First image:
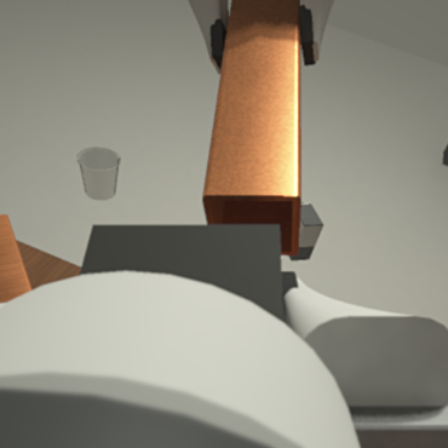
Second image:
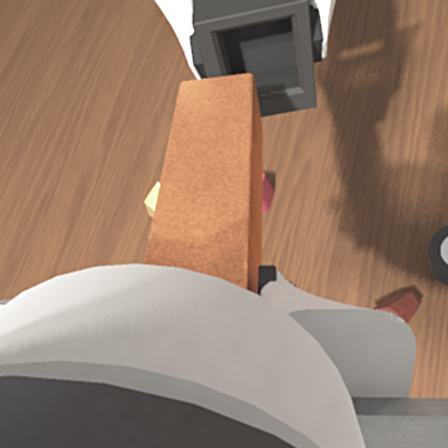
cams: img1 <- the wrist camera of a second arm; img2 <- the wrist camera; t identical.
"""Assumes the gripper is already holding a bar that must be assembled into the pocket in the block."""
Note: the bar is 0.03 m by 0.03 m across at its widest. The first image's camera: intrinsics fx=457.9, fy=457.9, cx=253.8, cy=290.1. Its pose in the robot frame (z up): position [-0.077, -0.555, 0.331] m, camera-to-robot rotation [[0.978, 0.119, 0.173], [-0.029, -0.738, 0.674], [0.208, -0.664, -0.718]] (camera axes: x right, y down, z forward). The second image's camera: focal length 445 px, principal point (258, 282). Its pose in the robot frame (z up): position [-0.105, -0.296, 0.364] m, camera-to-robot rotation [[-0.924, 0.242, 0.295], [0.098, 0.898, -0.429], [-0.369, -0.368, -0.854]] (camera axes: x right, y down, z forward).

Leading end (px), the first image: (253, 227)
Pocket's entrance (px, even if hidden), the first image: (193, 274)
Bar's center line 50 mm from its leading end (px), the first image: (260, 126)
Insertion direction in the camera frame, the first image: [0.00, 0.82, -0.57]
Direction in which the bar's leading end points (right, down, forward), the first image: [-0.05, 0.85, -0.53]
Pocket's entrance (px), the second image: (260, 64)
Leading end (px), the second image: (223, 111)
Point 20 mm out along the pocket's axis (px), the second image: (262, 92)
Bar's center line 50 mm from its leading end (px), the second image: (215, 196)
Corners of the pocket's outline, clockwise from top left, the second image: (215, 35), (292, 19), (300, 89), (233, 102)
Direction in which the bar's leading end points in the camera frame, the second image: [0.01, -0.82, 0.57]
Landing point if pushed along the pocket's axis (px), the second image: (223, 80)
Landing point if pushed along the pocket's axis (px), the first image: (253, 282)

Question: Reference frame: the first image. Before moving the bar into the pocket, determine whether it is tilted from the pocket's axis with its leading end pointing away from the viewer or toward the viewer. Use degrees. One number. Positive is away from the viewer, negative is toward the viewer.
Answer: 2.9

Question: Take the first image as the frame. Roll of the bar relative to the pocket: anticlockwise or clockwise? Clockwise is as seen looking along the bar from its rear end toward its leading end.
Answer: Clockwise

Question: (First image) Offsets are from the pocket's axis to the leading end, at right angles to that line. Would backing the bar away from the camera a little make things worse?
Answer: Yes

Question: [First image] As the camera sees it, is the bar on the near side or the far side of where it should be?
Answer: the far side

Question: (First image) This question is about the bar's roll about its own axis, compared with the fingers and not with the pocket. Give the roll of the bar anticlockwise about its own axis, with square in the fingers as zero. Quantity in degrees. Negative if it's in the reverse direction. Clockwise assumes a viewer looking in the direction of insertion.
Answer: 7.8

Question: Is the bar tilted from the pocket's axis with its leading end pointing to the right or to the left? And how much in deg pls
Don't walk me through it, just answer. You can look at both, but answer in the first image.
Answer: Left, 2.6°

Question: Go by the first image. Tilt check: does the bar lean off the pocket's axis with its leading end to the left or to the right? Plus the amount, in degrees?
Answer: Left, 2.6°

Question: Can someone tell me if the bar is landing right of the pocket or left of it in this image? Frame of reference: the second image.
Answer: It's landing left of it.

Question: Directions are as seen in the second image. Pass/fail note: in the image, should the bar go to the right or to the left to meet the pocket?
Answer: To the right
